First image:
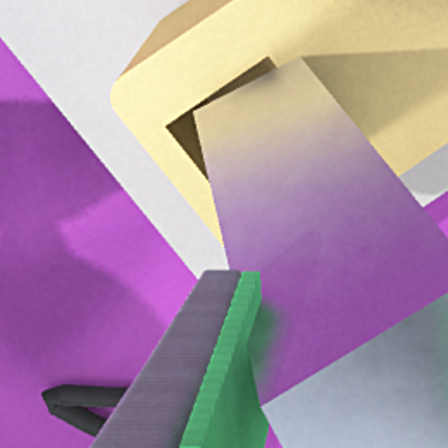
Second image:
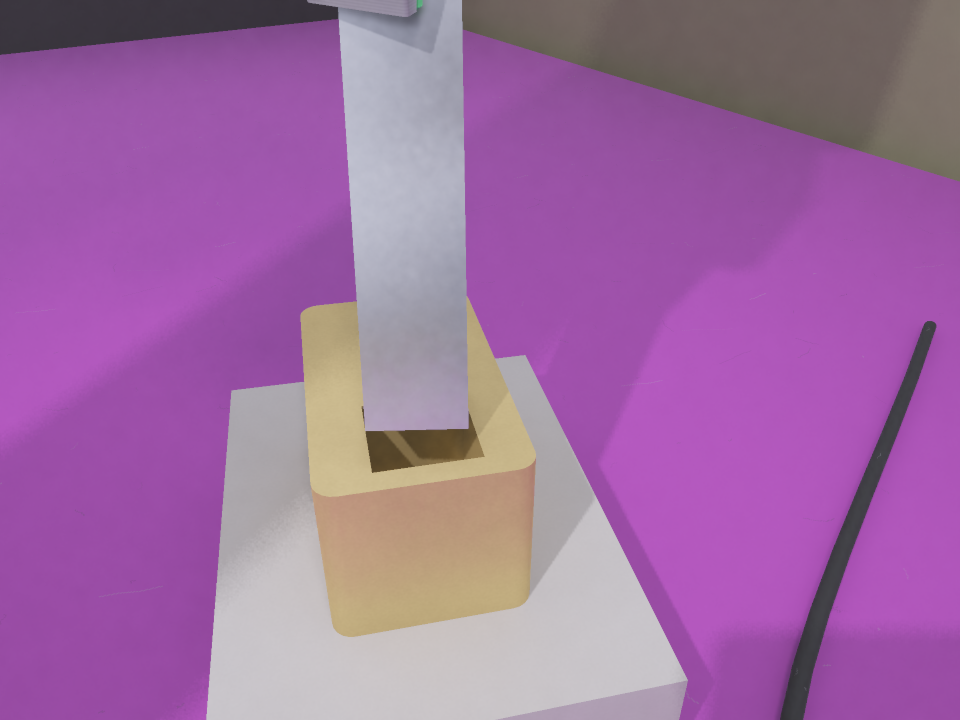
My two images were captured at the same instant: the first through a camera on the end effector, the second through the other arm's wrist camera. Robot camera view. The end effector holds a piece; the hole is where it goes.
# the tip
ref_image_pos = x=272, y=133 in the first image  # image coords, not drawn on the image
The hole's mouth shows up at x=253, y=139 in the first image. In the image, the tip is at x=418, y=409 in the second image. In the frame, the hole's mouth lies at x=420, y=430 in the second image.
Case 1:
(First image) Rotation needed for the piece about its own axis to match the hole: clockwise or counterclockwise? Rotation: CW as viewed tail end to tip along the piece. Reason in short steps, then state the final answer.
Across its tip, its midline runs from x=219, y=161 to x=323, y=105
Matched to the hole, that would run from x=224, y=170 to x=318, y=97
So it's rolled about 10° clockwise
Answer: Counterclockwise
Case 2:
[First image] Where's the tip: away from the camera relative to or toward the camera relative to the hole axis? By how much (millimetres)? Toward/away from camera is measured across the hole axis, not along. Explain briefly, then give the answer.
The first image: tip at x=272, y=133, hole at x=253, y=139
The second image: tip at x=418, y=409, hole at x=420, y=430
Let g be the gap along the axis, d the offset away from the first image's camera, and s the offset to the right in the first image
s ≈ 3.3 mm
In the first image it looks -1.8 mm out along the axis: 0.38 g + 0.93 d - 0.02 s = -1.8
In the second image it looks 4.8 mm out along the axis: 0.79 g - 0.4 d + 0.46 s = 4.8
Solving: g = 2.7 mm, d = -3.0 mm
Answer: Toward, 3.0 mm
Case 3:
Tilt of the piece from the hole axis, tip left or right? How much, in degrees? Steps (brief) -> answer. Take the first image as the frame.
Tip at x=272, y=133
50 mm back along its center line: x=317, y=225
If it were straight, that would be at x=245, y=262
The difference has a component of 62.2 px right
At about 6.97 px/mm, that's 62.2 / 6.97 = 8.9 mm
Its tail end leans asin(8.9 / 50) = 10° that way, so its tip points left
Answer: Left, 10°
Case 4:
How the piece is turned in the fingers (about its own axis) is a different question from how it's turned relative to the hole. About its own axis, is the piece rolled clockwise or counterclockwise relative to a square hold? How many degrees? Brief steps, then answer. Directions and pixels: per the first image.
Across its tip, its midline runs from x=219, y=161 to x=323, y=105
Square in the fingers, that would run from x=213, y=138 to x=329, y=128
So it's rolled about 24° counterclockwise
Answer: Counterclockwise, 24°
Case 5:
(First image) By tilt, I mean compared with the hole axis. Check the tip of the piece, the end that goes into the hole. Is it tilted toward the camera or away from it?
Away from it
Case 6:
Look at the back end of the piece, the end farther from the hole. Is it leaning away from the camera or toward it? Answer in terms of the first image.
Toward it
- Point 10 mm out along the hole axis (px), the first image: x=248, y=159
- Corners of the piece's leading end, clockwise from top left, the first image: x=193, y=111, x=299, y=56, x=347, y=153, x=244, y=210
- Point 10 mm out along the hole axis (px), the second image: x=418, y=394
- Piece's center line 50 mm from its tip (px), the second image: x=410, y=186
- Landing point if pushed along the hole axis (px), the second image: x=419, y=418
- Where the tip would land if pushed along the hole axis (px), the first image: x=273, y=128
